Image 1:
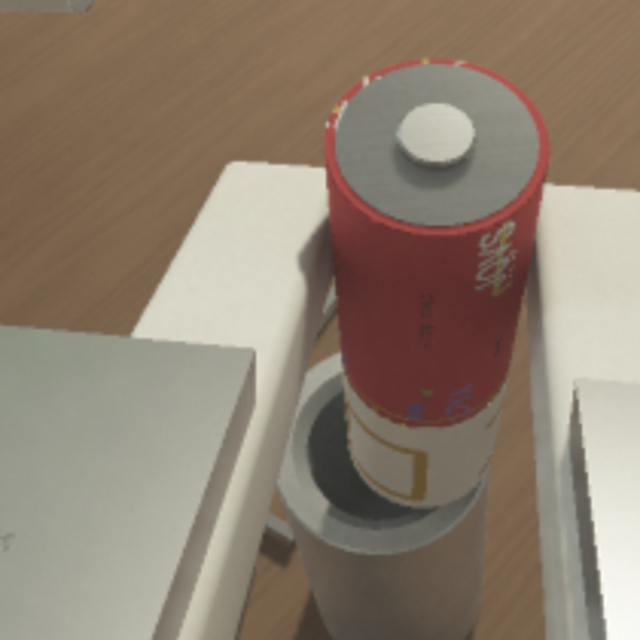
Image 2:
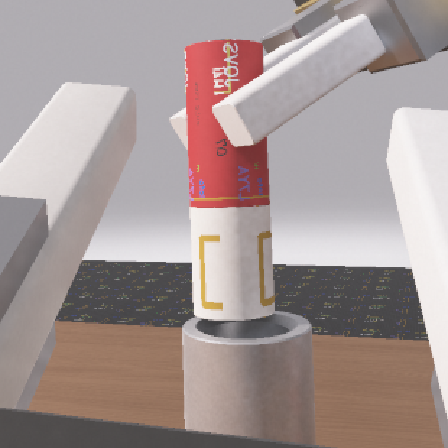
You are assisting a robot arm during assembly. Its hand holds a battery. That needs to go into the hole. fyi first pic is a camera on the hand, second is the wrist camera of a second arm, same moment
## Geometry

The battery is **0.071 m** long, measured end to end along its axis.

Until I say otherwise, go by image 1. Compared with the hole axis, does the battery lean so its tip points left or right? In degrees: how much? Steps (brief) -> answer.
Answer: Tip at [421, 437]
50 mm back along its center line: [430, 254]
If it were straight, that would be at [409, 248]
The difference has a component of 20.1 px right
At about 9.29 px/mm, that's 20.1 / 9.29 = 2.2 mm
Its upper end leans asin(2.2 / 50) = 3° that way, so its tip points left
Answer: Left, 3°
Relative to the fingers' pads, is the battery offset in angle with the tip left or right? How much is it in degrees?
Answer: 0°
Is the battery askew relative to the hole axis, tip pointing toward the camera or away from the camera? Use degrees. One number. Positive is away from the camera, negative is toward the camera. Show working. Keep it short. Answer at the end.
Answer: Tip at [421, 437]
50 mm back along its center line: [430, 254]
If it were straight, that would be at [409, 248]
The difference has a component of 7.5 px toward the camera
At about 7.82 px/mm, that's 7.5 / 7.82 = 1.0 mm
Its upper end leans asin(1.0 / 50) = 1° that way, so its tip points away from the camera
Answer: 1
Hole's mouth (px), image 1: [379, 442]
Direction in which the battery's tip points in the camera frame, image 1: [0.03, 0.58, 0.81]
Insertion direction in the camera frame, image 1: [0.08, 0.59, 0.80]
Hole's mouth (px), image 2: [246, 324]
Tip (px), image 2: [234, 313]
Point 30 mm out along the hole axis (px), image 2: [242, 204]
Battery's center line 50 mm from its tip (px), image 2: [226, 120]
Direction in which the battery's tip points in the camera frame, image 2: [0.04, 0.99, -0.10]
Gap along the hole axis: 1.5 mm
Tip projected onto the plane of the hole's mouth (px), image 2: [234, 319]
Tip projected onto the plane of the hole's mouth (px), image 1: [421, 441]
